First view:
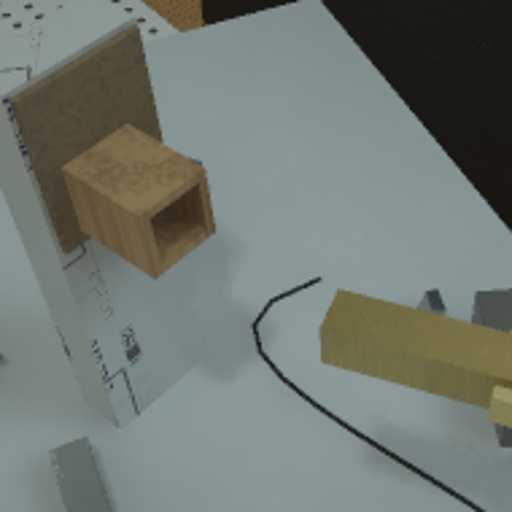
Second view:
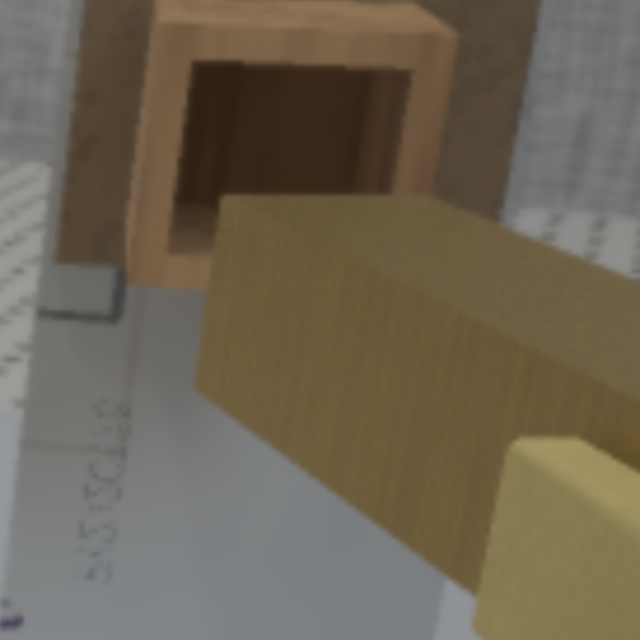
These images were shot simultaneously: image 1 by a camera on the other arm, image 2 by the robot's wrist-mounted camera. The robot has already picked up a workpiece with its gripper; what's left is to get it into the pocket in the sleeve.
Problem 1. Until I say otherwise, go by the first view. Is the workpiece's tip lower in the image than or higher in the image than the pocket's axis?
Lower
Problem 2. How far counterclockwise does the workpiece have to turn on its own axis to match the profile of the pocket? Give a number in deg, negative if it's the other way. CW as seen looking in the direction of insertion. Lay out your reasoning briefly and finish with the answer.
Across its tip, its midline runs from (320, 345) to (338, 306)
Matched to the pocket, that would run from (320, 345) to (338, 306)
So it's rolled about 0°
=> 0
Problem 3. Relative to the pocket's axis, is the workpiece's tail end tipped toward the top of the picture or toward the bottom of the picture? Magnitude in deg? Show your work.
Tip at (329, 325)
50 mm back along its center line: (481, 366)
If it were straight, that would be at (458, 406)
The difference has a component of 46.6 px toward the top of the picture
At about 3.3 px/mm, that's 46.6 / 3.3 = 14.1 mm
Its tail end leans asin(14.1 / 50) = 16° that way, so its tip points toward the bottom of the picture
=> 16° up
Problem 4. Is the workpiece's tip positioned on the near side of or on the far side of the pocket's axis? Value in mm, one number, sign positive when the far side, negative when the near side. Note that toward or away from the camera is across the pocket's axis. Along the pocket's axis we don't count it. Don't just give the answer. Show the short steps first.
Tip at (329, 325), pocket at (179, 224)
Gap along the axis ≈ 72.0 mm
Pushed straight in, it lands at (174, 228)
Its miss has a component of 2.3 px to the near side
Scale that way ≈ 1.69 px/mm
Offset = 2.3 / 1.69 = 1.4 mm
=> -1.4
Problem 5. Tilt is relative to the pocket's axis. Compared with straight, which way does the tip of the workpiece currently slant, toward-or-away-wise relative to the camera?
Toward the camera
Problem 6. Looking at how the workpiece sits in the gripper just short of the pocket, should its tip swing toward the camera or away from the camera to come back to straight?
Its tip should swing 12° away from the camera.
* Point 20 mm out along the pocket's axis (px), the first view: (219, 249)
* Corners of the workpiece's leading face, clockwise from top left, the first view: (338, 288), (338, 323), (320, 362), (319, 328)
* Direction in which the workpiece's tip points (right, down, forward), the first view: [-0.94, -0.25, 0.24]
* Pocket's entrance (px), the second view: (285, 164)
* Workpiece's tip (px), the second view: (307, 292)
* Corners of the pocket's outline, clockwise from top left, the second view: (192, 59), (413, 69), (379, 270), (165, 254)
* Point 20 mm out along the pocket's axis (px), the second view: (298, 193)
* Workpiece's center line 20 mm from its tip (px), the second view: (422, 356)
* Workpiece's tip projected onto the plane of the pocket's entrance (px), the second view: (260, 164)
